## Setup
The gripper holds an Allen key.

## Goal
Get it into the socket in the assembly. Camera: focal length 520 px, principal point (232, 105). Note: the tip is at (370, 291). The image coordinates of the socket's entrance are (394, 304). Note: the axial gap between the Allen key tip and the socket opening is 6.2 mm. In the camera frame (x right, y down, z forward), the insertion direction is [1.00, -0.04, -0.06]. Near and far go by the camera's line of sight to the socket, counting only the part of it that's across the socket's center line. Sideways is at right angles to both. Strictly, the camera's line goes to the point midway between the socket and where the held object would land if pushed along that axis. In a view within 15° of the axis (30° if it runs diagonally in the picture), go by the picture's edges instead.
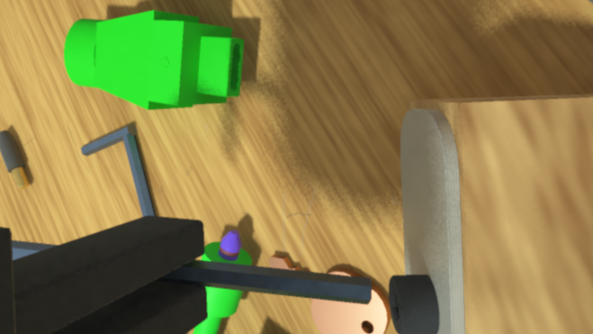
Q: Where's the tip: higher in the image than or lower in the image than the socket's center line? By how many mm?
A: Higher, 2.8 mm
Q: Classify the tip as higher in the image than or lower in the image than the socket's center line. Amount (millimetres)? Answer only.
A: Higher, 2.8 mm
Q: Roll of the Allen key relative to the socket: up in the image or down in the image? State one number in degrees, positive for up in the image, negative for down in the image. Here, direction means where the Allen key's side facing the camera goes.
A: 11
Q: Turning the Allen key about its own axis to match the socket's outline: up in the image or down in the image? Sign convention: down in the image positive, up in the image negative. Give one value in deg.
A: 11
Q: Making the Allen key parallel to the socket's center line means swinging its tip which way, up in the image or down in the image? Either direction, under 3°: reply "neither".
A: Up
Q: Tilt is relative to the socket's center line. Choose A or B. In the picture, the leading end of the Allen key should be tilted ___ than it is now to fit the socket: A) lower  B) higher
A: B
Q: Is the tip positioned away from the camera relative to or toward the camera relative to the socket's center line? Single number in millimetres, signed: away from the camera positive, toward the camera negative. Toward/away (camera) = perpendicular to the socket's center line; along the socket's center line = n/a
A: -6.6
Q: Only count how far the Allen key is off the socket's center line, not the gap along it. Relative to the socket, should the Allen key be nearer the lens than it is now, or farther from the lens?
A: Farther
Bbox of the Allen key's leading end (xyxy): [368, 278, 372, 304]
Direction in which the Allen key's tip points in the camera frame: [0.99, 0.07, -0.11]
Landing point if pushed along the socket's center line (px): (400, 290)
